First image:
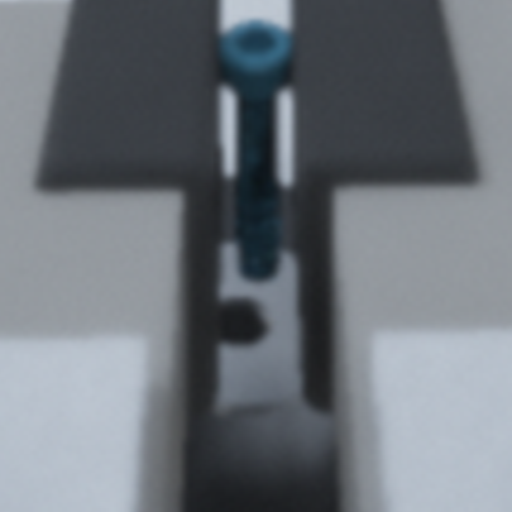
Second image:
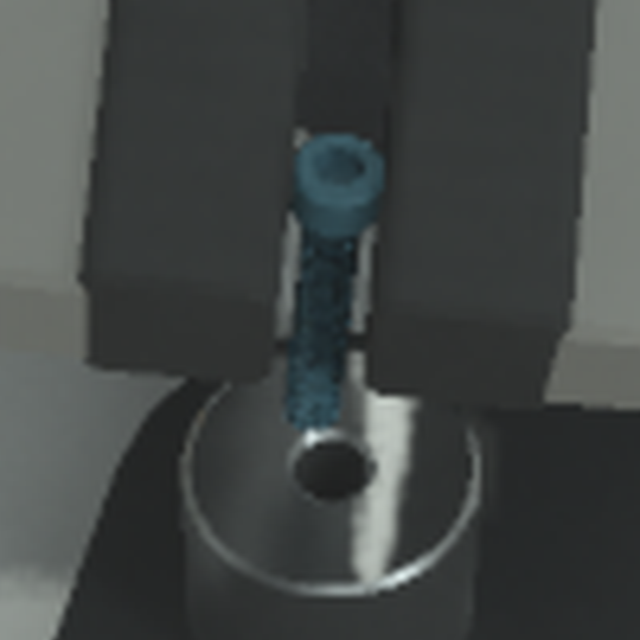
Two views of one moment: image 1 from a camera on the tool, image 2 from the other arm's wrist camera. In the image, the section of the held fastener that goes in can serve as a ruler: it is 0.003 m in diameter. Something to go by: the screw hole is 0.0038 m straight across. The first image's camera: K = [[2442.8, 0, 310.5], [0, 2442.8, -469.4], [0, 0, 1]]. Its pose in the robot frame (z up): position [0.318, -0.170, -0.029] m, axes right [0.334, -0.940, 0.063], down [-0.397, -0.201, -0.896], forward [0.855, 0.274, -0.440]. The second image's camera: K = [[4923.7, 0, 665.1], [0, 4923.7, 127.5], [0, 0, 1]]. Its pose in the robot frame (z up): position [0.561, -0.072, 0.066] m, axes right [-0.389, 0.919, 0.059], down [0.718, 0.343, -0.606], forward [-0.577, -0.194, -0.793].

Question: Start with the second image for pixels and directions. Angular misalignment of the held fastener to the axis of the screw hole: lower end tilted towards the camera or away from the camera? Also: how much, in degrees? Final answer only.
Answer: 3.3 degrees towards

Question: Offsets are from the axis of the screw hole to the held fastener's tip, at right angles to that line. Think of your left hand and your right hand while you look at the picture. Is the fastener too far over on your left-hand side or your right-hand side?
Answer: It's too far over on the left-hand side.

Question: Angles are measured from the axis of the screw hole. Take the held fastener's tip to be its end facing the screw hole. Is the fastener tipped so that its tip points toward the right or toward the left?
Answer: Its tip points toward the left.

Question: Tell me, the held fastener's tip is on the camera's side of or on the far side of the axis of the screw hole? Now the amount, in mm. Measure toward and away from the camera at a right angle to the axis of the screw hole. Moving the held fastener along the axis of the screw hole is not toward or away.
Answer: 0 mm

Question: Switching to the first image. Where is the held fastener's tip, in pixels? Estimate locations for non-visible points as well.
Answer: (258, 267)

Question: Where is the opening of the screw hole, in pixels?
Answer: (238, 321)

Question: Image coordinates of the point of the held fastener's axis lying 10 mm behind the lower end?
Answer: (257, 154)

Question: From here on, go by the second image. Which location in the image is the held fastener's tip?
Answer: (311, 410)

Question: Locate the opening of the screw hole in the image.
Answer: (331, 465)

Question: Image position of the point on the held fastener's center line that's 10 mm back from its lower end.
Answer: (325, 287)

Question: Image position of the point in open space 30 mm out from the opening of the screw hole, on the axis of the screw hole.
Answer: (334, 112)

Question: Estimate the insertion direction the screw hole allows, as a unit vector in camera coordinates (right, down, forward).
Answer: [-0.06, 0.61, 0.79]

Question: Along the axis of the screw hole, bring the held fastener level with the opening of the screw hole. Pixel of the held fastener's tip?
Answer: (311, 462)

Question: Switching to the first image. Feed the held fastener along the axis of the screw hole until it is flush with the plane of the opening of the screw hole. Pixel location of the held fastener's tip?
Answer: (254, 323)

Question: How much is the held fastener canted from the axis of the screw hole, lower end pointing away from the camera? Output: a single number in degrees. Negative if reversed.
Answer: 3.8
